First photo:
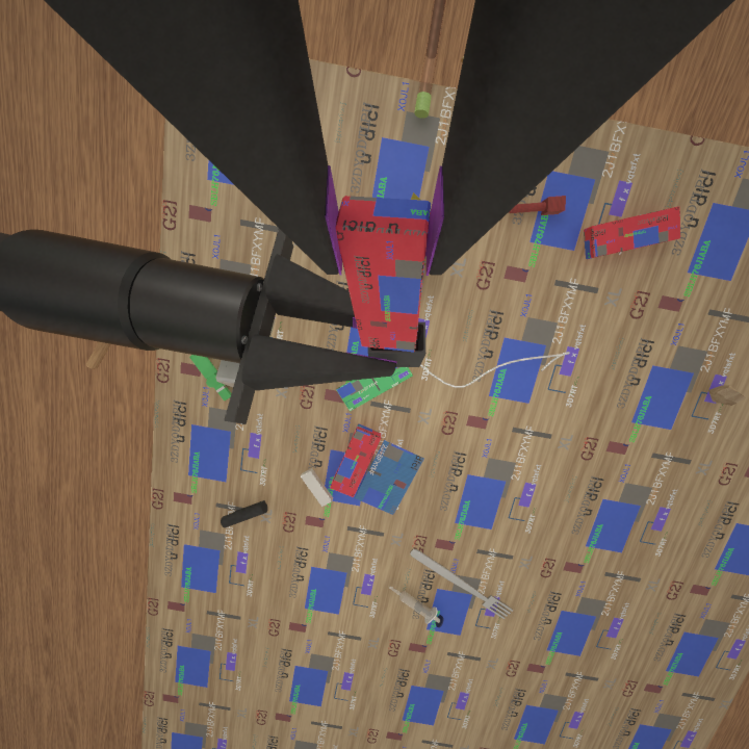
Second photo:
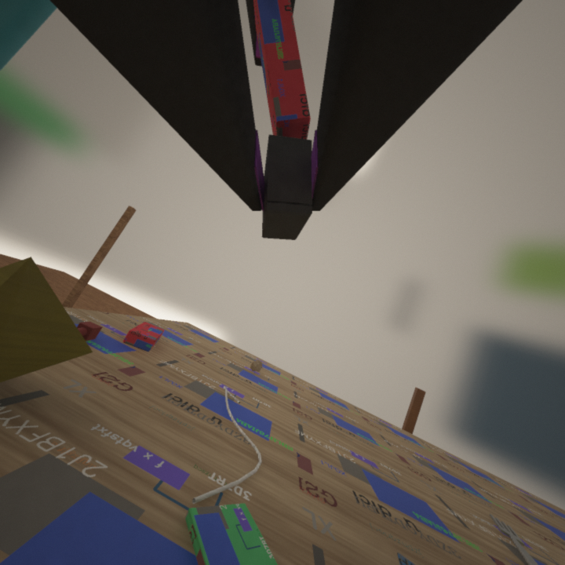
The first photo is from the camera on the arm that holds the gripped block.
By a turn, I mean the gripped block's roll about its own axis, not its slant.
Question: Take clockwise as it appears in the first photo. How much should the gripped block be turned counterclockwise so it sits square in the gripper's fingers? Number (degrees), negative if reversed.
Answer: 8
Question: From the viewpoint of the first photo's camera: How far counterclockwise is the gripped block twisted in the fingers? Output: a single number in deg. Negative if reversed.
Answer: -8
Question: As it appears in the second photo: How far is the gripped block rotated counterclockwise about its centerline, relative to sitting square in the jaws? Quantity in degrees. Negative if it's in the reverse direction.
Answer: 8
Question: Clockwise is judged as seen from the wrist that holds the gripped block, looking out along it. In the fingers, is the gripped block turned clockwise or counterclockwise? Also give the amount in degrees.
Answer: 8° clockwise
